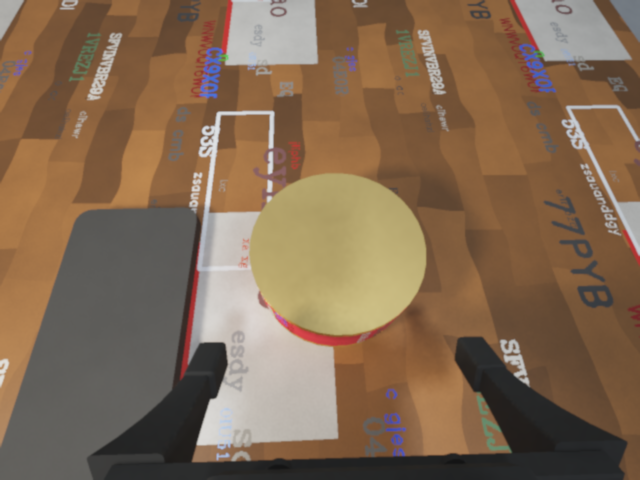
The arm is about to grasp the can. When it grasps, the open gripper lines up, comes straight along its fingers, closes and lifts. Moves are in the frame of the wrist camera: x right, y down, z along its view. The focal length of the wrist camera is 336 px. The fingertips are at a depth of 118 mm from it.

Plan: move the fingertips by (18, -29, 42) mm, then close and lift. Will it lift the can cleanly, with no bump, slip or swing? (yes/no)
no

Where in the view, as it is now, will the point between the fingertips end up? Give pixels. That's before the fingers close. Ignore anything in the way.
(374, 261)

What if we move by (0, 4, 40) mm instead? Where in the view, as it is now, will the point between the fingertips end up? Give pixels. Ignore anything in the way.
(336, 331)

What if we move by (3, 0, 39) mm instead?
(343, 323)

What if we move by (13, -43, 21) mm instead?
(369, 231)

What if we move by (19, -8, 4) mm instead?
(395, 324)
